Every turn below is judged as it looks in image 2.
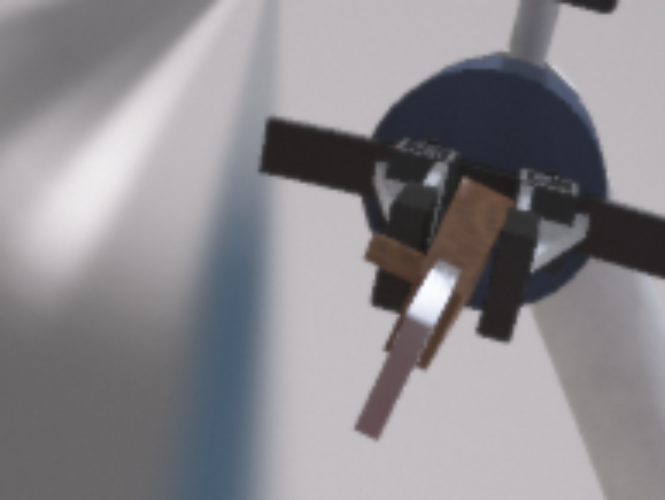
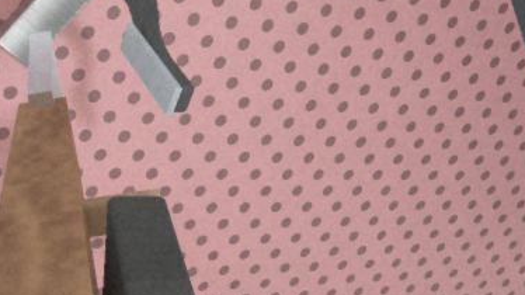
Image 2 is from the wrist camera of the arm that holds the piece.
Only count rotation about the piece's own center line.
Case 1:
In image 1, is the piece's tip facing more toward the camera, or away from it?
toward

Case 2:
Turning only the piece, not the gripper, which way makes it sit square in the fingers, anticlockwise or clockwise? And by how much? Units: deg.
11 degrees clockwise
